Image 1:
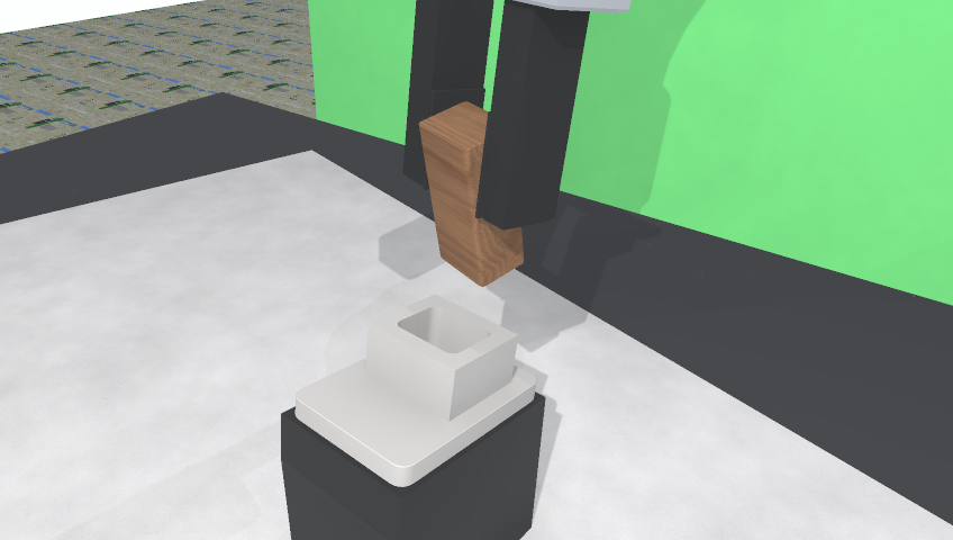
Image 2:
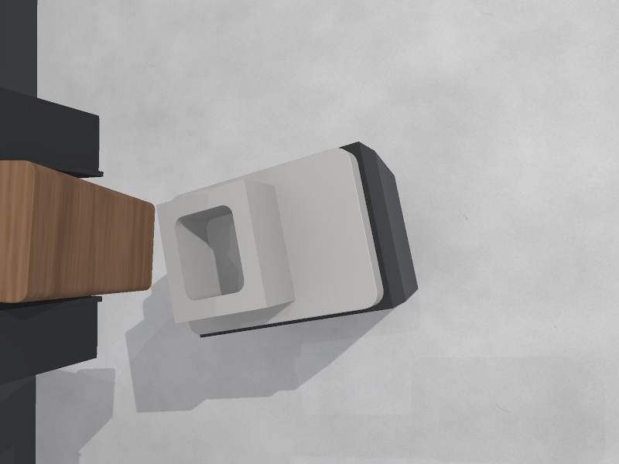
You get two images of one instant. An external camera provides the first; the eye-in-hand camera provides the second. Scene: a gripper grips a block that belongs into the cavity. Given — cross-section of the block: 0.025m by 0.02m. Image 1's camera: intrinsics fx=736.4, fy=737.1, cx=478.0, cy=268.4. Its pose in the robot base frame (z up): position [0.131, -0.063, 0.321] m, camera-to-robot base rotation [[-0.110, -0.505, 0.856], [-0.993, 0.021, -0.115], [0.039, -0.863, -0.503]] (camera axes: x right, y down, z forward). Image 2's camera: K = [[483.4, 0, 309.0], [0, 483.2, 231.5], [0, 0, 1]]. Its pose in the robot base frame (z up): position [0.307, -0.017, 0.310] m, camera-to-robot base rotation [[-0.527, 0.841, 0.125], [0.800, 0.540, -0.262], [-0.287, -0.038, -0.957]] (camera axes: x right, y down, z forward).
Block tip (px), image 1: (481, 258)
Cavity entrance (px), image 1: (444, 328)
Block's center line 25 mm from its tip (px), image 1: (474, 200)
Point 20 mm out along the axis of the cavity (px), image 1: (449, 279)
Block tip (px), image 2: (119, 245)
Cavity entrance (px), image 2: (208, 253)
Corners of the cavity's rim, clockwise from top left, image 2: (173, 218), (230, 202), (246, 290), (186, 302)
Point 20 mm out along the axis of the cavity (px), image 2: (167, 255)
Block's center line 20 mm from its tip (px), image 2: (81, 241)
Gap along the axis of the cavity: 26.9 mm
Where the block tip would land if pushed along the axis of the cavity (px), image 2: (180, 244)
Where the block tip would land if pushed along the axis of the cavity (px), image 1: (473, 325)

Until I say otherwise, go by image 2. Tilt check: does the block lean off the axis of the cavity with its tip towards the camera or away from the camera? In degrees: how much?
19° away

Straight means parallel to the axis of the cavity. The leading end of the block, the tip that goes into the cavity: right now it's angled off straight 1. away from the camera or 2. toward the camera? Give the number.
1

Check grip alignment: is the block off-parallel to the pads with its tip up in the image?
No

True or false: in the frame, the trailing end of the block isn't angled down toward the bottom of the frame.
True

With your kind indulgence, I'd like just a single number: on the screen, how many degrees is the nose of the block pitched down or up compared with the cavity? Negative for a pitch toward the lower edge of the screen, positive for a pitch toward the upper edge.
-3°

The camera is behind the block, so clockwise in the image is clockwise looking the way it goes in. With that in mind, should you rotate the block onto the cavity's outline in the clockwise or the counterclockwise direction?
Rotate it in the counterclockwise direction.

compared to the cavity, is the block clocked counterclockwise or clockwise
clockwise

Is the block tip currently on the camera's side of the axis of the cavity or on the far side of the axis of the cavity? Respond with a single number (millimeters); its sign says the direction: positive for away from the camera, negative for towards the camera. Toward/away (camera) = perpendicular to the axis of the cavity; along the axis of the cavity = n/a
11.2

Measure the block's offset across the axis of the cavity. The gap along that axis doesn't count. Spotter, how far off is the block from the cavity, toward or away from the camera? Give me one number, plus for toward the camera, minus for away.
-11.2 mm

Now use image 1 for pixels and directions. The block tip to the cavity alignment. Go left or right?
Left

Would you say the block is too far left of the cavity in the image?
No
